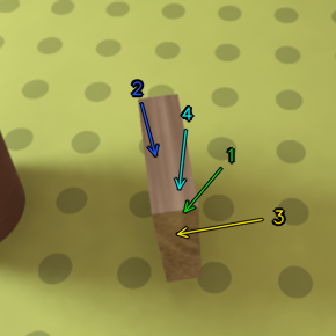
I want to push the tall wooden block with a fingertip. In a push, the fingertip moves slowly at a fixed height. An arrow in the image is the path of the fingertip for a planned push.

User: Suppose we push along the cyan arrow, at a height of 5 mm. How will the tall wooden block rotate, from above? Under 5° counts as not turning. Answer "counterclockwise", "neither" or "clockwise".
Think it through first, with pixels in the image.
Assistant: The push goes from (185, 130) to (179, 188).
In the image, it goes mostly down.
The center of mass is at (171, 194). Projected to the push's height, it's at (175, 224).
The push's line passes through the center of mass.
Pushing down, through the center of mass, slides it with almost no turn.
Answer: neither
